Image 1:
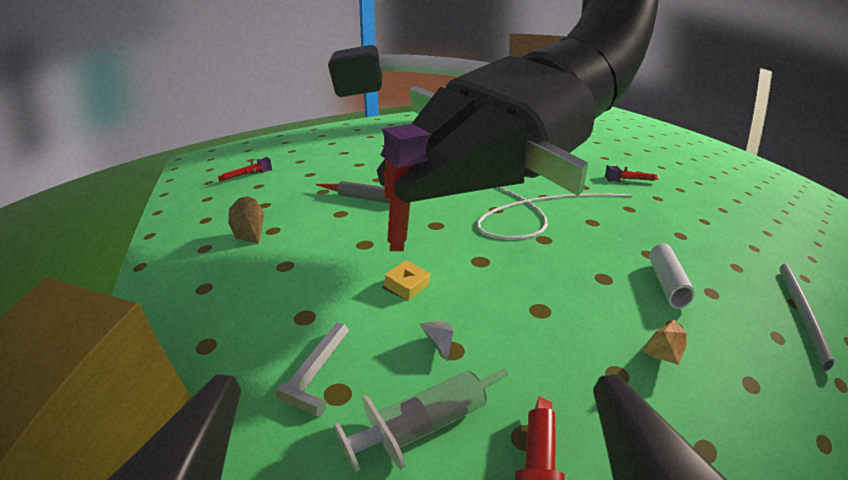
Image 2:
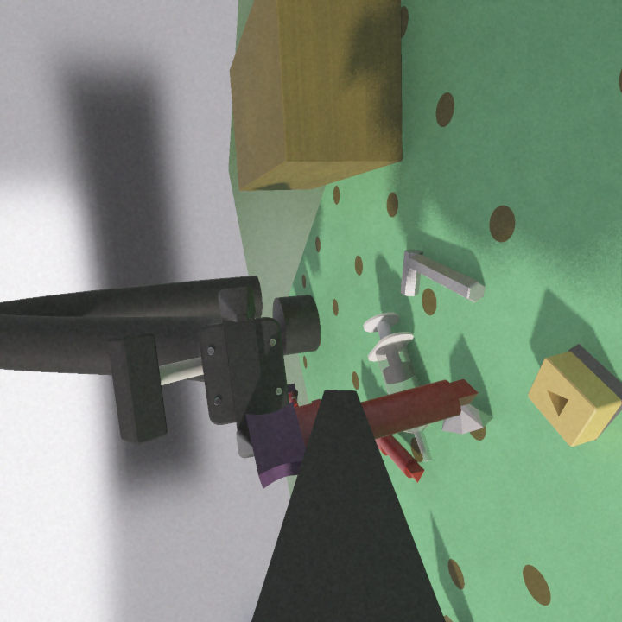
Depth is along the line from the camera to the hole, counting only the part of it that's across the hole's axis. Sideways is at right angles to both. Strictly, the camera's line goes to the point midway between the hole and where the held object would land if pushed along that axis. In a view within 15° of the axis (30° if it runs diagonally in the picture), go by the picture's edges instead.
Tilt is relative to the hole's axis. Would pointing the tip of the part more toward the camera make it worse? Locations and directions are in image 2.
Yes
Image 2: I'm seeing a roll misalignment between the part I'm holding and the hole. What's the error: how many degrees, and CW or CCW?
14.5° CW
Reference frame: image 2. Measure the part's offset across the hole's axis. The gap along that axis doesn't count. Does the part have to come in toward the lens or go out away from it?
in
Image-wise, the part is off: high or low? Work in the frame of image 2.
High
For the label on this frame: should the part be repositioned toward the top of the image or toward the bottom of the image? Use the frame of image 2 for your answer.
Bottom
